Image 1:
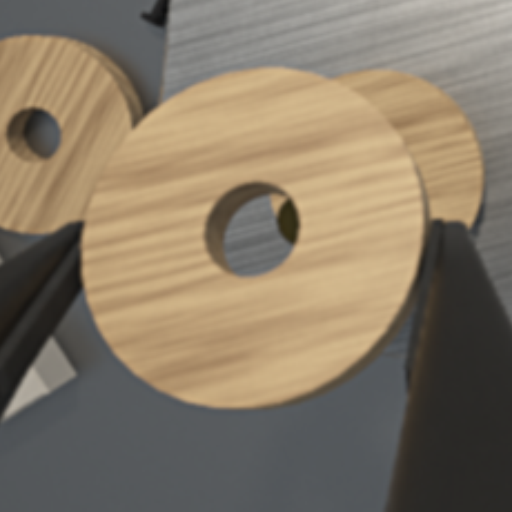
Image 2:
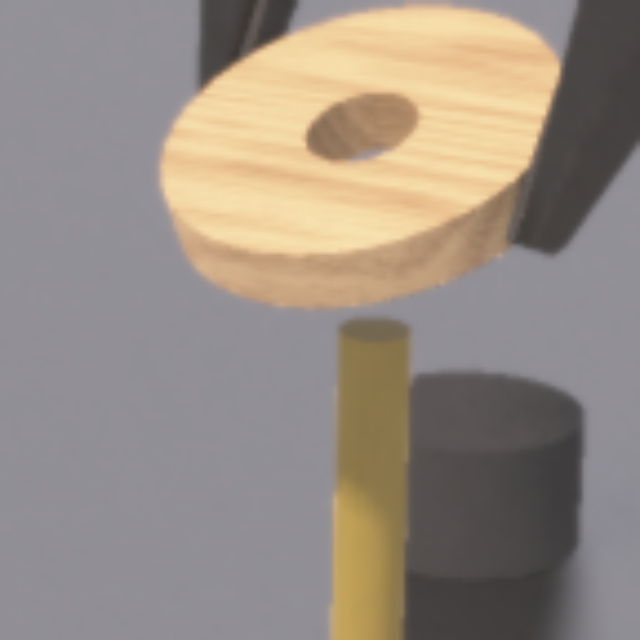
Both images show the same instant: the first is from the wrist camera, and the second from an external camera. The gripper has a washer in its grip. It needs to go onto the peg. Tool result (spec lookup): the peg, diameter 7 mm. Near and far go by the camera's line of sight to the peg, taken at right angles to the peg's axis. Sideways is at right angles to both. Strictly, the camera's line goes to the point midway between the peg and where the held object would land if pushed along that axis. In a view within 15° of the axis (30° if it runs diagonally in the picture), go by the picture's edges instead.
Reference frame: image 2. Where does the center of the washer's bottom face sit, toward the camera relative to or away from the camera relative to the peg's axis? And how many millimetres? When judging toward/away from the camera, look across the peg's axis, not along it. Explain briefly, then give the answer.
Image 2: leading end at [377, 182], peg at [374, 329]
Image 1: leading end at [269, 239], peg at [302, 220]
Let g be the gap along the axis, d the offset away from image 2's camera, and s the offset to the right in image 2
s ≈ 0.0 mm
In image 2 it looks 13.6 mm out along the axis: 0.94 g + 0.34 d = 13.6
In image 1 it looks 0.0 mm across the axis (down is positive): 0.96 d + 0.27 s = 0.0
Solving: g = 14.5 mm, d = 0.0 mm
Answer: 0.0 mm
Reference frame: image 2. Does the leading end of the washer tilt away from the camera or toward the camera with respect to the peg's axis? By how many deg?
17 degrees away
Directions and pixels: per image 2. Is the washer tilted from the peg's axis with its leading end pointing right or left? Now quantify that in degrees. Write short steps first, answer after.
Leading end at [377, 182]
10 mm back along its center line: [353, 93]
If it were straight, that would be at [380, 78]
The difference has a component of 26.8 px left
At about 10.81 px/mm, that's 26.8 / 10.81 = 2.5 mm
Its tail end leans asin(2.5 / 10) = 14° that way, so its leading end points right
Answer: 14 degrees right
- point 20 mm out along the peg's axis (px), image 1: [254, 249]
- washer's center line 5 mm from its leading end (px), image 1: [255, 231]
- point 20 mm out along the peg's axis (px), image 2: [379, 124]
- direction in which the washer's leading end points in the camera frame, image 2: [0.21, 0.68, 0.70]
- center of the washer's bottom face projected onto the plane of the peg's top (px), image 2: [374, 329]
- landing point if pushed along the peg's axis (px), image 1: [302, 220]
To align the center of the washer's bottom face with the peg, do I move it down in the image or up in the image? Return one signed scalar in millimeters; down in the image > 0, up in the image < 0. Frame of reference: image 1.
0.0
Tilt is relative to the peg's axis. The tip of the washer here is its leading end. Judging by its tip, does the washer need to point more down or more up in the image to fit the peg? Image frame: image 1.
up
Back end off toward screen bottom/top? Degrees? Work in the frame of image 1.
Toward screen top, 19°
